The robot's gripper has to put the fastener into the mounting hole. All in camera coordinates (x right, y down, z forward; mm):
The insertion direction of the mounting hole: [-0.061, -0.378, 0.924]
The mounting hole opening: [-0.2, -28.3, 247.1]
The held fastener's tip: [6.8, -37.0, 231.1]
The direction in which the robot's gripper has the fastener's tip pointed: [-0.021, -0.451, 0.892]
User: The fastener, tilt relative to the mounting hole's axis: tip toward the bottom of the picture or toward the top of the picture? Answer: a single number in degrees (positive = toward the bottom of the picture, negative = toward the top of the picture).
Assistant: -5
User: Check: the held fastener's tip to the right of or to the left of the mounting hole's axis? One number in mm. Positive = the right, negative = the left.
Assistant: 6.2
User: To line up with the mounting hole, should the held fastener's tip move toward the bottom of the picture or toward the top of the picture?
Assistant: down
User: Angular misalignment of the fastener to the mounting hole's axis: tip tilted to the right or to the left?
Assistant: right
